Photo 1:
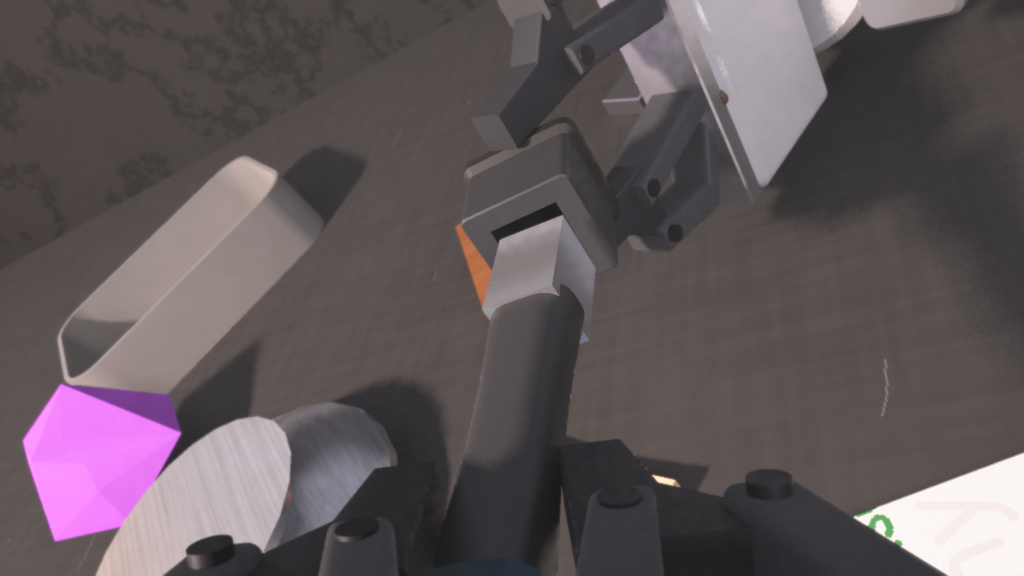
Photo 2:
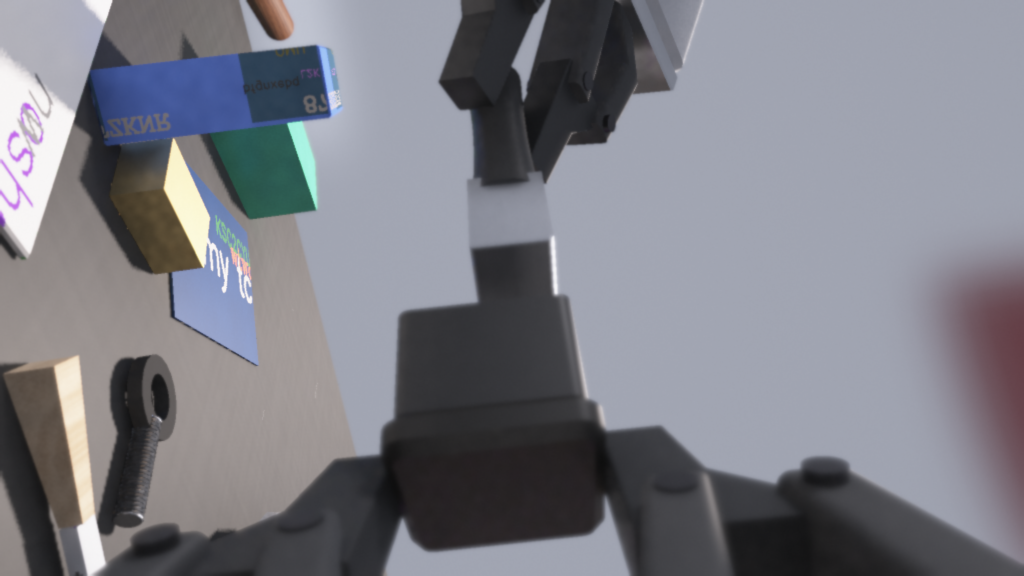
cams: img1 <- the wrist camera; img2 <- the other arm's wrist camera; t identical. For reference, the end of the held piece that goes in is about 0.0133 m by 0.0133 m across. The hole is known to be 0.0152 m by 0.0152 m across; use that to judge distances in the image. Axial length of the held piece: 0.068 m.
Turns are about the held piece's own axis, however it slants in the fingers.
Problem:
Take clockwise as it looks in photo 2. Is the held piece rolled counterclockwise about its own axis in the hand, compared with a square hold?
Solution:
No
